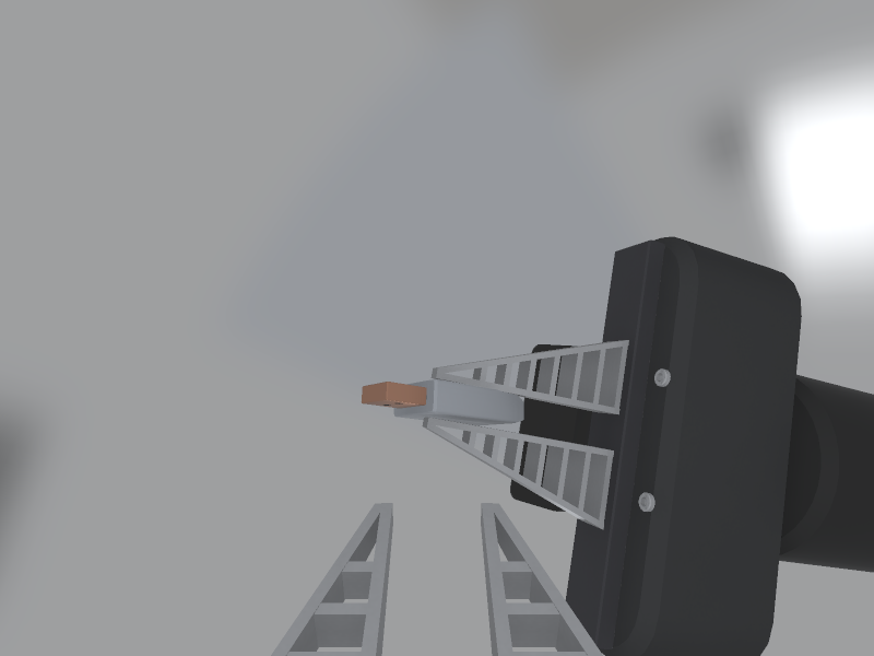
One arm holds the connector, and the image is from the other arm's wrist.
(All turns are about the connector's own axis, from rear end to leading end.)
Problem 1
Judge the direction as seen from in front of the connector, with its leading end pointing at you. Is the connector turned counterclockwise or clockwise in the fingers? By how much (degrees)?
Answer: counterclockwise, 10°
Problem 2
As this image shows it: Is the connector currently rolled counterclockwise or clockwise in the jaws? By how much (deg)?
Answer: counterclockwise, 10°
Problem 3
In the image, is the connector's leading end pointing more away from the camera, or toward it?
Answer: toward
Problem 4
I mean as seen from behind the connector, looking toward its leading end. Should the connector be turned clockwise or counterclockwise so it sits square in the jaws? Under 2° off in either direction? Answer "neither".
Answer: counterclockwise
